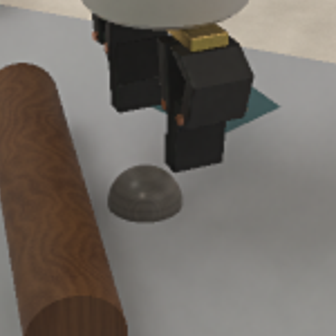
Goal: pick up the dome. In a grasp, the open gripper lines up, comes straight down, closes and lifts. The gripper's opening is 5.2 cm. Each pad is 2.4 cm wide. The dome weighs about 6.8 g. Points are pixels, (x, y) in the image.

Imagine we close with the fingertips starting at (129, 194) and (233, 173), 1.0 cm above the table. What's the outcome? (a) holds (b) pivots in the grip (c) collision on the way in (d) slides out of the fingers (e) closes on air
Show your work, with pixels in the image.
Way in: a finger hits the dome at (123, 183).
Answer: c
